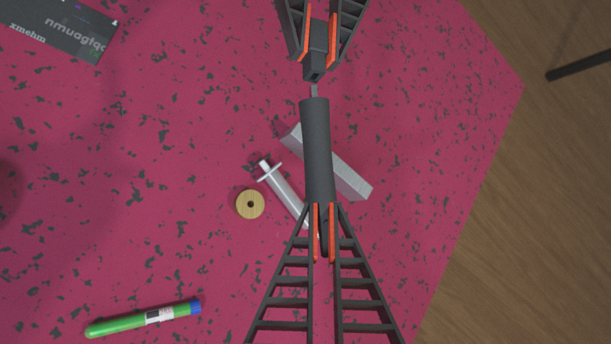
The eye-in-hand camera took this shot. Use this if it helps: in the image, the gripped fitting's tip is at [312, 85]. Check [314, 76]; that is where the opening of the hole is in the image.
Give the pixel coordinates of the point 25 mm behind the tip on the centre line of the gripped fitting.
[316, 142]
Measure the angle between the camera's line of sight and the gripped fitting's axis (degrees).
71
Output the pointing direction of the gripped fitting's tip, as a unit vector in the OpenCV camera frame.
[-0.07, -0.99, 0.08]
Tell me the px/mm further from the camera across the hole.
1.2
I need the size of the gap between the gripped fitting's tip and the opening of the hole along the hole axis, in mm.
3.1
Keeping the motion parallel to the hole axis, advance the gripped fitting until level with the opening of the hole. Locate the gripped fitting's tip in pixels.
[312, 78]
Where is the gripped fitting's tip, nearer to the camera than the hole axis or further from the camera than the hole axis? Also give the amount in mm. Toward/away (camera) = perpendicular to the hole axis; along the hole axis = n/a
1.5 mm further
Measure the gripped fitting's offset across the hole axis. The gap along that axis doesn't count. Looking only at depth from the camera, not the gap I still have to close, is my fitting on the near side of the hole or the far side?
It's on the far side.
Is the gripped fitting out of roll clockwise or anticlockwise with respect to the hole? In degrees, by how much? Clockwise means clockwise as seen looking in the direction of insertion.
Unclear from this view: probably between 7° clockwise and 28° anticlockwise. A closer look or another angle would help.
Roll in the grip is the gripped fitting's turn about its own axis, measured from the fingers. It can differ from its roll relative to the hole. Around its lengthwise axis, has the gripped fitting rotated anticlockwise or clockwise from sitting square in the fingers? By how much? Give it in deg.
Can't tell exactly from this view: somewhere between 16° clockwise and 19° anticlockwise. I'd look again from closer, or from another side.
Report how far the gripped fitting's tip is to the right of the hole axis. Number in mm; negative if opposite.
-0.8
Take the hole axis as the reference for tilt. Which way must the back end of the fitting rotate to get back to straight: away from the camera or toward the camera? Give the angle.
Toward the camera, 9°
